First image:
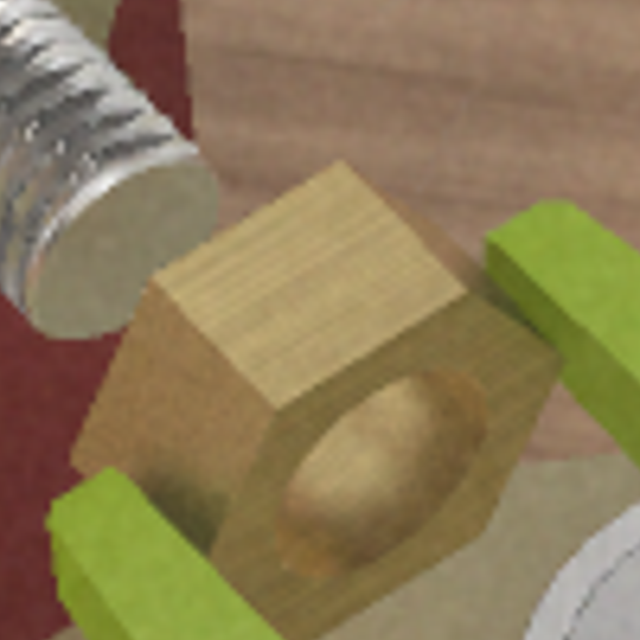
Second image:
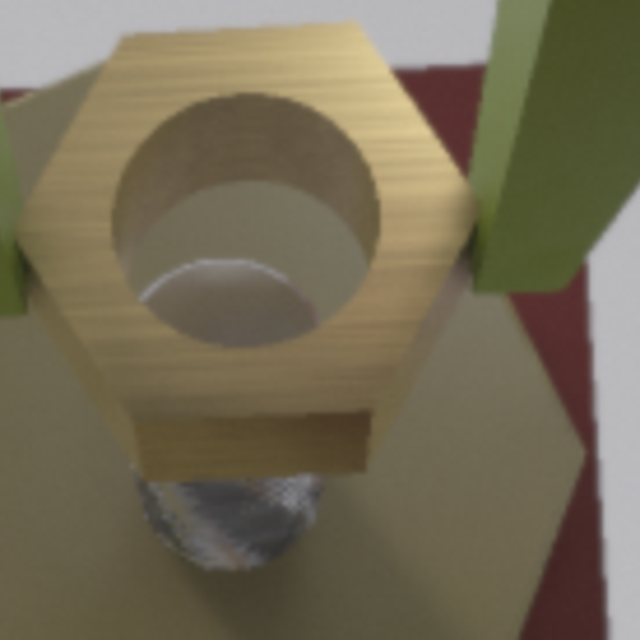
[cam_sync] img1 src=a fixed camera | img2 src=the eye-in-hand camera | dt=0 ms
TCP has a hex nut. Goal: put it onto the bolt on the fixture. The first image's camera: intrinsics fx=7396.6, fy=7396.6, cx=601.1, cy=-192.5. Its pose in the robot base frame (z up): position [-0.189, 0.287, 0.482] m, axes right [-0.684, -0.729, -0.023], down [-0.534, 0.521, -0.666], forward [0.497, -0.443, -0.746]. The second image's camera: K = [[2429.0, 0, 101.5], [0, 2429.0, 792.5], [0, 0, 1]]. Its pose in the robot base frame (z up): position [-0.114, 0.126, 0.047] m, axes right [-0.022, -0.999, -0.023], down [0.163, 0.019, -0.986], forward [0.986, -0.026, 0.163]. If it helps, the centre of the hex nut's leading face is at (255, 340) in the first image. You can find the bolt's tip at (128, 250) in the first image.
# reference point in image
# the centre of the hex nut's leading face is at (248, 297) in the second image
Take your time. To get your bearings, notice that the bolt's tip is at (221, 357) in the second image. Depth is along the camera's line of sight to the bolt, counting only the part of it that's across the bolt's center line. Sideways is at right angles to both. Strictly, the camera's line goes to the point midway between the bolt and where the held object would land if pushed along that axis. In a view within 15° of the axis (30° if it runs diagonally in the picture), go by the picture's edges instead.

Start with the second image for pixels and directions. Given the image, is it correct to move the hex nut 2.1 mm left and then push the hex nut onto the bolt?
Yes. It's already straight, so go ahead.
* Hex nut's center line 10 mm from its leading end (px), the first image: (348, 438)
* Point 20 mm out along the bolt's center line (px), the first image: (310, 444)
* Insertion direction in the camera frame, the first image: [-0.61, -0.58, 0.54]
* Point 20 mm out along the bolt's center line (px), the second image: (214, 252)
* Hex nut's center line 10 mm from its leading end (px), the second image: (246, 241)
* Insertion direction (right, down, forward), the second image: [0.07, 0.16, 0.98]
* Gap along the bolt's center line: 11.2 mm
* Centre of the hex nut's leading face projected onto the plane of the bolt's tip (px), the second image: (250, 353)
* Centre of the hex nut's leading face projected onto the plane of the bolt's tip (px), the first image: (154, 233)
